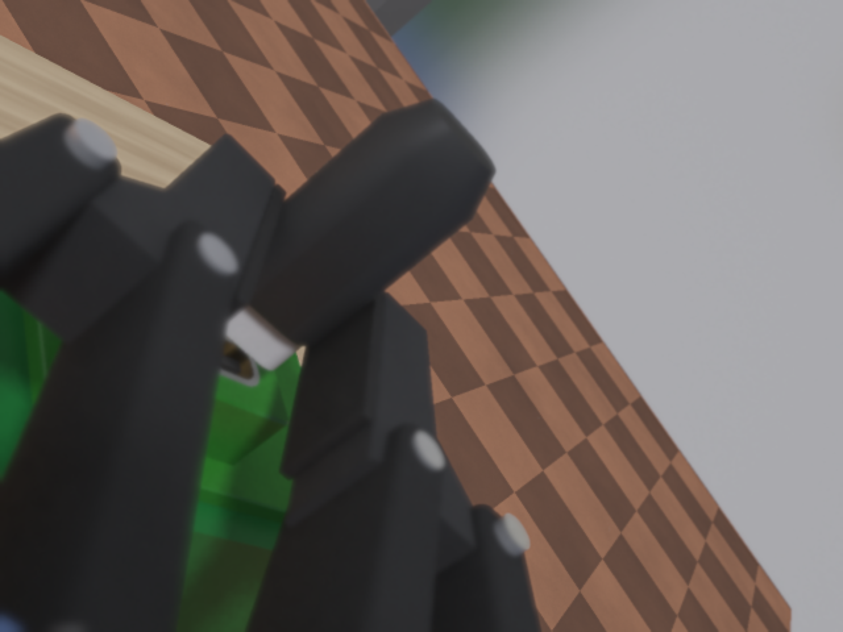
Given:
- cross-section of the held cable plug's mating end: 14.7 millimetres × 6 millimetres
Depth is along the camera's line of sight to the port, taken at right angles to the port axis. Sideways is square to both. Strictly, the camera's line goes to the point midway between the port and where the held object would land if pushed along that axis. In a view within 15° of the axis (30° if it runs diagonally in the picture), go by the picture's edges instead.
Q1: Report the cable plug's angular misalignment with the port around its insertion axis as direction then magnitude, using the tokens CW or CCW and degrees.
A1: CW 29
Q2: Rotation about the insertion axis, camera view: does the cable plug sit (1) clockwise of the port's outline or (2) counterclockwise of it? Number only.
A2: 1
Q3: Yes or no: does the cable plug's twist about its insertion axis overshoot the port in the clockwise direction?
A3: Yes
